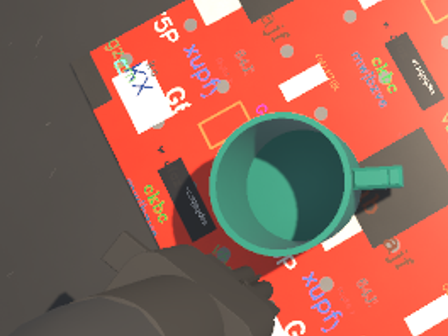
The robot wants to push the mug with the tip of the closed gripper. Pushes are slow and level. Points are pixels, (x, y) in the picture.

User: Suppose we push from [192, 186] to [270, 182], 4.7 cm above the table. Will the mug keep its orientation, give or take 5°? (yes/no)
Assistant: yes

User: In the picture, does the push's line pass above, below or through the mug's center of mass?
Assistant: Through it

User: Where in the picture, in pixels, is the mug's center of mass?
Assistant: [303, 183]

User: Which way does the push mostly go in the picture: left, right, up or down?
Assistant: right
